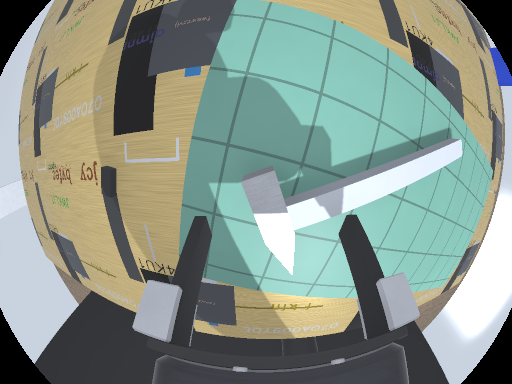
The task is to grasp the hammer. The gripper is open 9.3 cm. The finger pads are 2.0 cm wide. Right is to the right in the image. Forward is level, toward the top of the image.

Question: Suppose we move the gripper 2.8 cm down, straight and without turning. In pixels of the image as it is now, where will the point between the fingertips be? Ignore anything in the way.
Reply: (275, 210)

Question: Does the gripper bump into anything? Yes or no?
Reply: Yes

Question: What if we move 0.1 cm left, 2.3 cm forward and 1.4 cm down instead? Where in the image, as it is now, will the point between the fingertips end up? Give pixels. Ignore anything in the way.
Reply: (276, 188)

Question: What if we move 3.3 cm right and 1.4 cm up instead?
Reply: (331, 236)
